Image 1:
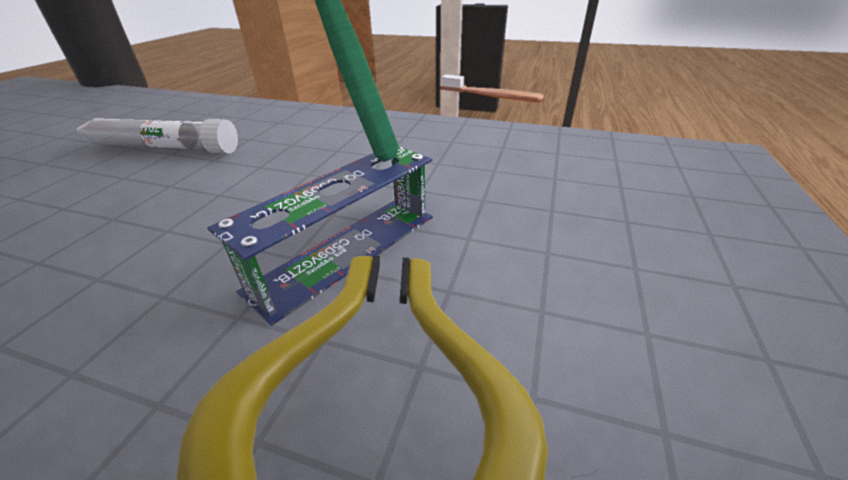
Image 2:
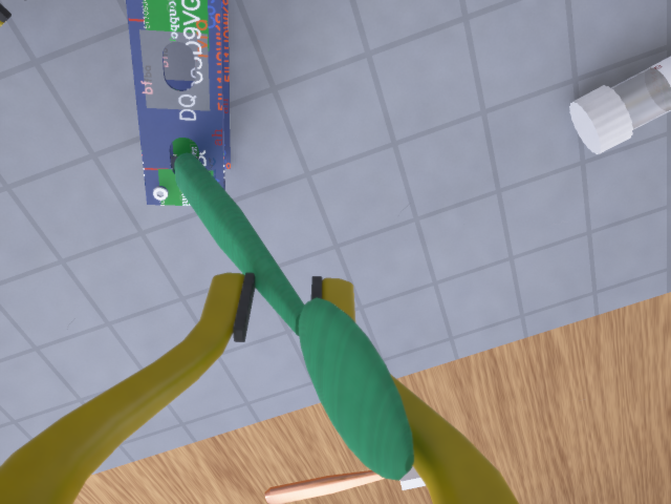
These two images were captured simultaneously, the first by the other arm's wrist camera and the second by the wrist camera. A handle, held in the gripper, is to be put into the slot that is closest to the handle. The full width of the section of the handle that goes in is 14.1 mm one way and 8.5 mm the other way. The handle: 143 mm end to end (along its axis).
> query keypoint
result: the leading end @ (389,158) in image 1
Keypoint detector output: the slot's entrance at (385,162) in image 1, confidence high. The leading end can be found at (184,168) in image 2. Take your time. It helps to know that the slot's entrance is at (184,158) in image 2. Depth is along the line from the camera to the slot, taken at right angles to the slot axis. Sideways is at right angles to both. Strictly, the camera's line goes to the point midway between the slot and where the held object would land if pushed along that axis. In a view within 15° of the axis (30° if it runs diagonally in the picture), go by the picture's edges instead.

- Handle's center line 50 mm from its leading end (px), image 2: (228,225)
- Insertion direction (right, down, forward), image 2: [-0.10, -0.53, 0.84]
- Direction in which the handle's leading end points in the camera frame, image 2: [-0.46, -0.44, 0.77]
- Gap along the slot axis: 1 mm
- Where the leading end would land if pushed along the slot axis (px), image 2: (184,167)
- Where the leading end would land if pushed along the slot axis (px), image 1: (390,160)

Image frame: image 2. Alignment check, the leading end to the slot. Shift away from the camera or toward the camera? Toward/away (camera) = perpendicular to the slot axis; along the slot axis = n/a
Toward

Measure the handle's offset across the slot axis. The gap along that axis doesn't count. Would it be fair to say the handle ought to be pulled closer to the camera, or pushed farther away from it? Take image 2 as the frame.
pulled

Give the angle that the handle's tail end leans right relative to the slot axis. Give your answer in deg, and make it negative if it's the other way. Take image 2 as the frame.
19

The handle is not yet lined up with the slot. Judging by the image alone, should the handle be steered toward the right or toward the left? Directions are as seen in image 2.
Toward the left

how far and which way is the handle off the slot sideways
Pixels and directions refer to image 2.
1 mm right

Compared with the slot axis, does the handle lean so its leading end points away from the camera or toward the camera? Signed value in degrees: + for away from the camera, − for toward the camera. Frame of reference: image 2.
11

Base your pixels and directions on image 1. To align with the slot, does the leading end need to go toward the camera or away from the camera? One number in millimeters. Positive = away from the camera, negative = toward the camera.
-2

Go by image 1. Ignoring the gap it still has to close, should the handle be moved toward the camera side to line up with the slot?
Yes
